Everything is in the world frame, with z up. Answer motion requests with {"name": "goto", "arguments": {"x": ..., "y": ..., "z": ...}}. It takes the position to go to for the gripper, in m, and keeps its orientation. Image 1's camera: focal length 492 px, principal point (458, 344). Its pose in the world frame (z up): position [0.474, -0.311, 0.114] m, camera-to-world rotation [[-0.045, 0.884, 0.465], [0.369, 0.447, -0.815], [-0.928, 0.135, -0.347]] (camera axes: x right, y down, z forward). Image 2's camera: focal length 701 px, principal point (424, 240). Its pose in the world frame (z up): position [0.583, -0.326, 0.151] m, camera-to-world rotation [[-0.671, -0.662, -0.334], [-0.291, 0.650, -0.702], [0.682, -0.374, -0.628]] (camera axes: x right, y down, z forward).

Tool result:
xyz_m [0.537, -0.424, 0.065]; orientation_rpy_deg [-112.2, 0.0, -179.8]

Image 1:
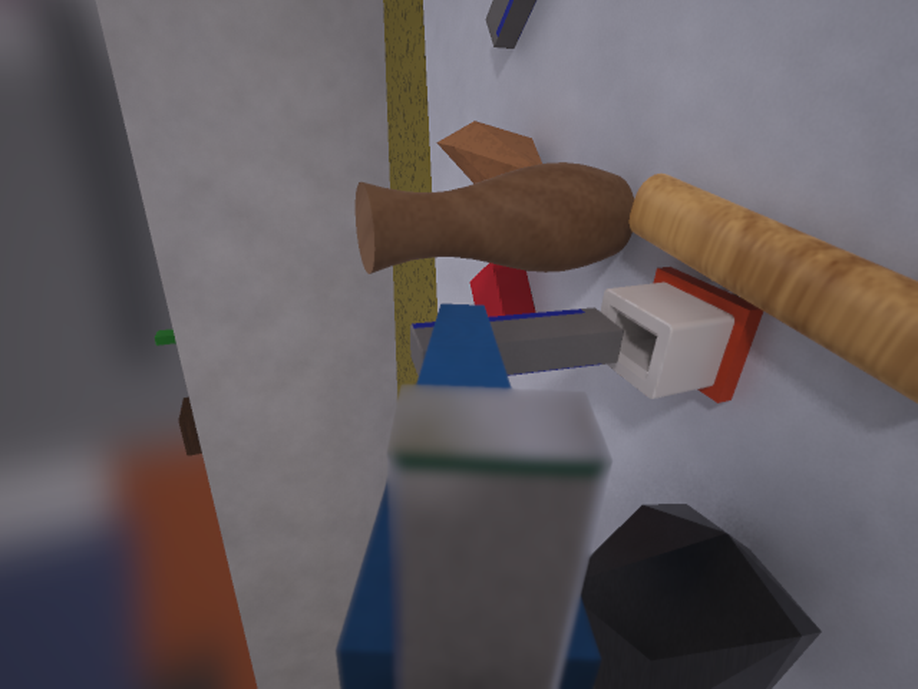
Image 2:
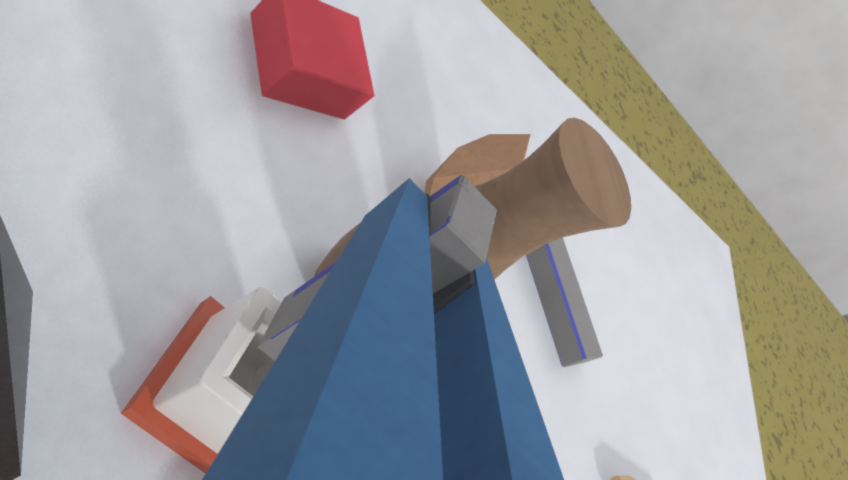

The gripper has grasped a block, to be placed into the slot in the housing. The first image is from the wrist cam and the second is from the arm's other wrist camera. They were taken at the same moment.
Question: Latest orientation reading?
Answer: [-112.2, 0.0, -179.8]
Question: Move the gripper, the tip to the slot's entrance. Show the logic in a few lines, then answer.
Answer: Now at [0.537, -0.424, 0.065]
Move by [0.000, 0.006, -0.002]
x: 0.537 + 0.000 = 0.537
y: -0.424 + 0.006 = -0.418
z: 0.065 - 0.002 = 0.063
So: {"name": "goto", "arguments": {"x": 0.537, "y": -0.418, "z": 0.063}}
